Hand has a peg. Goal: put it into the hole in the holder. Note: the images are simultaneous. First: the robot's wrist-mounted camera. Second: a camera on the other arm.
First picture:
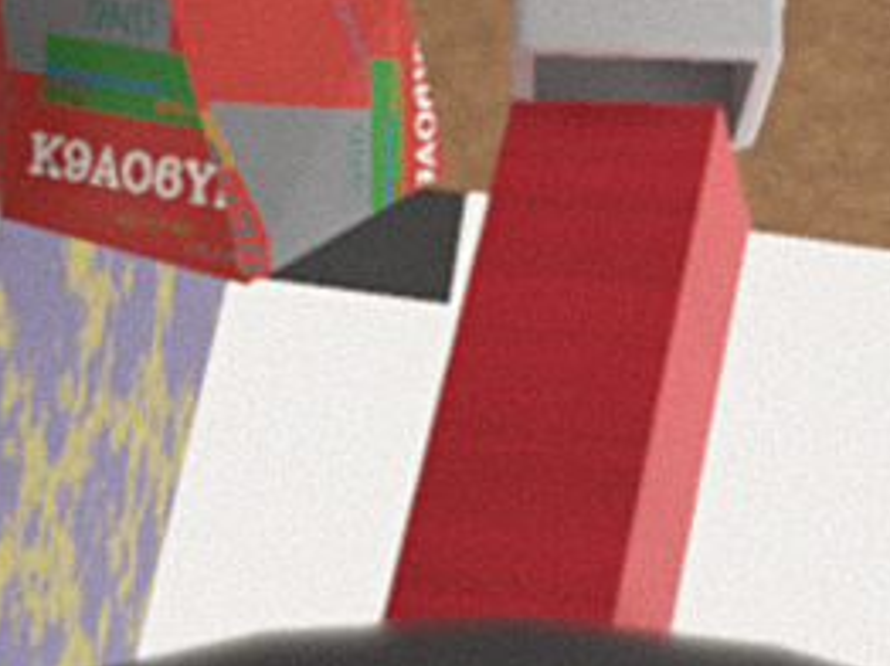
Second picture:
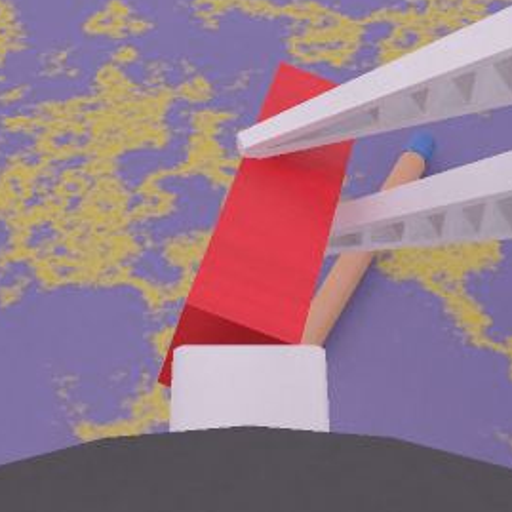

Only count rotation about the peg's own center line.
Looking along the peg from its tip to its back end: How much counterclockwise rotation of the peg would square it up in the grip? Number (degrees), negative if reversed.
15
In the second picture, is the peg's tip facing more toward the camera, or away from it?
toward
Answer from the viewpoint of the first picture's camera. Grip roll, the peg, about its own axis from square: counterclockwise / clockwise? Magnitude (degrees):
counterclockwise, 15°
